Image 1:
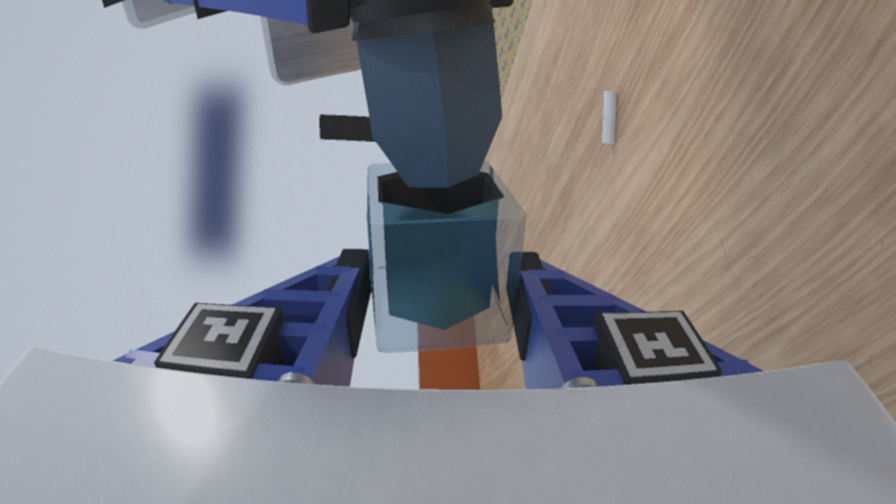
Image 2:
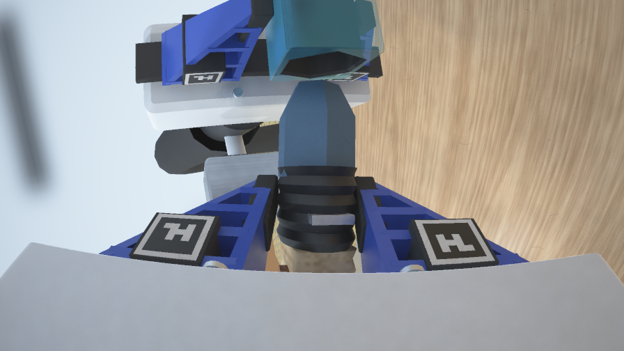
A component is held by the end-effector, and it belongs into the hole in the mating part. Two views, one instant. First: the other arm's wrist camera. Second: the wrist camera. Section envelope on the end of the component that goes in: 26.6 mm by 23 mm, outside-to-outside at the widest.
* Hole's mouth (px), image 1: [437, 185]
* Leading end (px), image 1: [440, 174]
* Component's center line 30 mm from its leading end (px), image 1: [419, 18]
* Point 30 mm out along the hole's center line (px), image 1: [440, 42]
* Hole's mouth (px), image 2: [322, 66]
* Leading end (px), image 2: [316, 86]
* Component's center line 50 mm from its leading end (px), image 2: [314, 233]
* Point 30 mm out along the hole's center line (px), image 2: [333, 157]
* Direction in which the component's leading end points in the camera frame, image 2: [0.02, -1.00, 0.01]
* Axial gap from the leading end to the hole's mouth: 5.0 mm
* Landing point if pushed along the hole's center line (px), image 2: [315, 72]
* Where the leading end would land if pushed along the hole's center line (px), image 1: [439, 197]
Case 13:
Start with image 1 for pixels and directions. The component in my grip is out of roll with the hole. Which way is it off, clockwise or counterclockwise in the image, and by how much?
Counterclockwise, by 2°.
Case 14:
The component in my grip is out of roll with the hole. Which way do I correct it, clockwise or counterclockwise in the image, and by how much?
Clockwise, by 2°.
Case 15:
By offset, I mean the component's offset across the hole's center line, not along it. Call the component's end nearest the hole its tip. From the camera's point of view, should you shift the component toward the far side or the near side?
The far side
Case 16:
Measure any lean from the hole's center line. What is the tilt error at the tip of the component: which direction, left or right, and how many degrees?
Right, 8°
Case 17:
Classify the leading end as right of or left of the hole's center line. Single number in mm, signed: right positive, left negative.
+0.4
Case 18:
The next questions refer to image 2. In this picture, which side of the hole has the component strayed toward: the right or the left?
It has strayed toward the left.
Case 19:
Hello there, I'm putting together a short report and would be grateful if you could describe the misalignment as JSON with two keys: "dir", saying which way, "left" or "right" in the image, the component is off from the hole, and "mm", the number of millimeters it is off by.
{"dir": "left", "mm": 2.7}
